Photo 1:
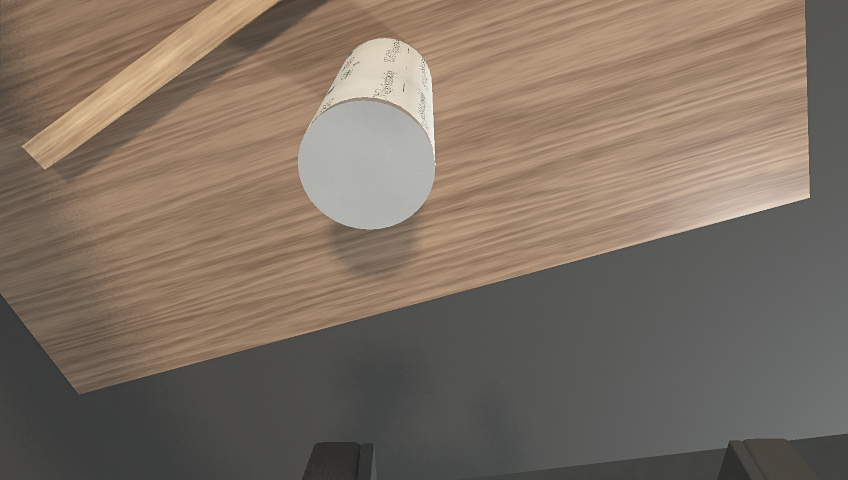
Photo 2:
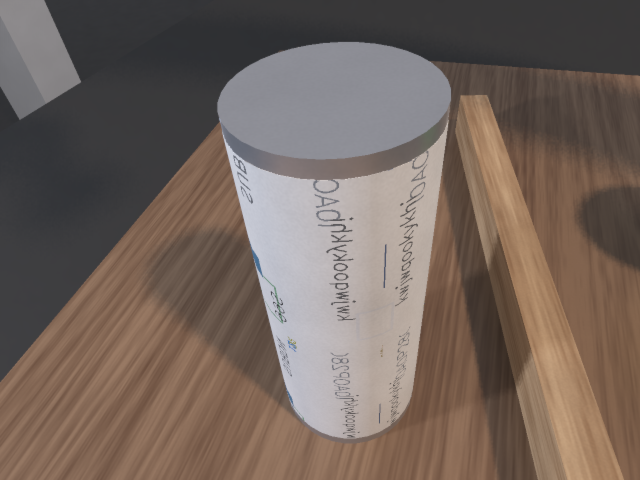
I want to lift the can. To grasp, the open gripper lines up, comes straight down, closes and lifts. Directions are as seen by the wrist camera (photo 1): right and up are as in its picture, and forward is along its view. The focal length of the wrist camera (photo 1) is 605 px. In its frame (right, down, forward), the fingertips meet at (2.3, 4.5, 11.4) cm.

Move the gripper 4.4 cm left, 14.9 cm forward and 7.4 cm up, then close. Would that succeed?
Yes.

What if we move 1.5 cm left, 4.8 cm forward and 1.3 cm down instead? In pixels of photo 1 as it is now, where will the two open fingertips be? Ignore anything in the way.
(333, 455) and (572, 453)

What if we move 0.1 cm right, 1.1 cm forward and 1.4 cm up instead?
(387, 390) and (696, 387)
